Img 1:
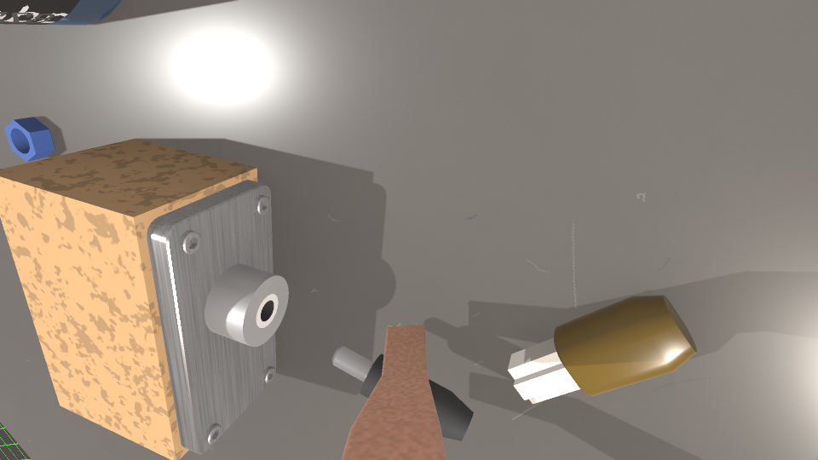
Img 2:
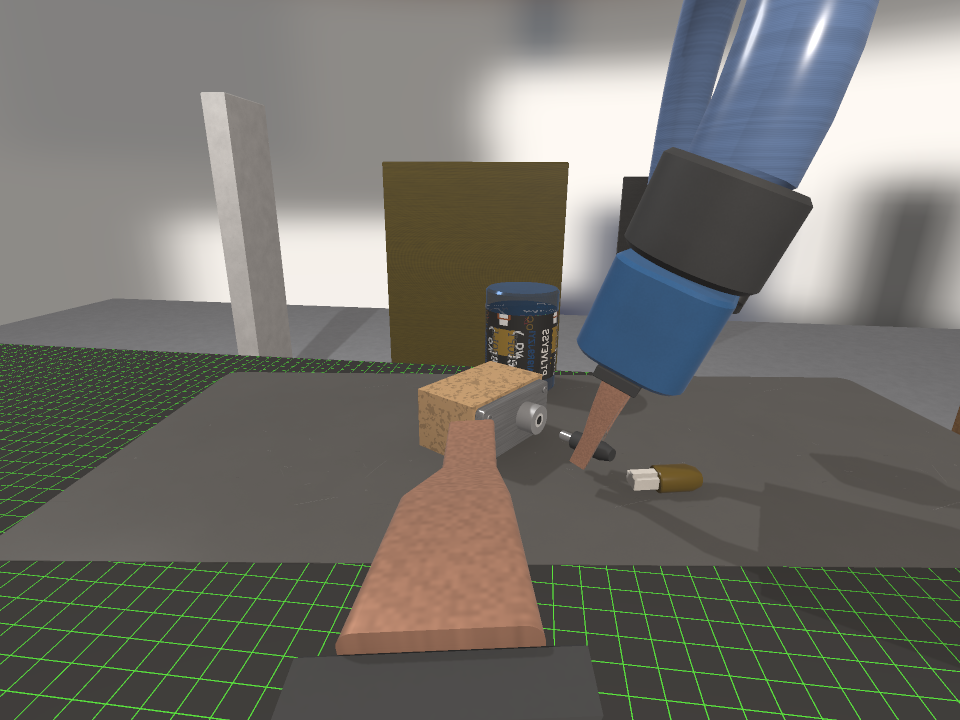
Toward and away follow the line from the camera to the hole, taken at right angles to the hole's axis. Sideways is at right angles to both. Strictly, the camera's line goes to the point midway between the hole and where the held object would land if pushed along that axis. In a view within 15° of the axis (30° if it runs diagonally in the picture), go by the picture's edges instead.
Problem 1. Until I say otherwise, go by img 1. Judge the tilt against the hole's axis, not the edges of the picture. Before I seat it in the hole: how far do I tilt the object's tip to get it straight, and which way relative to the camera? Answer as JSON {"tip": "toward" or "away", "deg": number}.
{"tip": "away", "deg": 6}
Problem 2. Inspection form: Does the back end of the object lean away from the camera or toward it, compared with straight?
The back end leans 6° away from the camera.
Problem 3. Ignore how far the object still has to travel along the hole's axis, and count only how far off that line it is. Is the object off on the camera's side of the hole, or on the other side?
the other side
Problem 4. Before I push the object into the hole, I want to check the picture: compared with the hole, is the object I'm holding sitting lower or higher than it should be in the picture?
lower
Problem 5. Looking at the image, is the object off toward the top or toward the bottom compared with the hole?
It's off toward the bottom of the image.
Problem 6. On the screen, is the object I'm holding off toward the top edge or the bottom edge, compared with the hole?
bottom
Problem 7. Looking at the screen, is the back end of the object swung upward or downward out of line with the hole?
downward
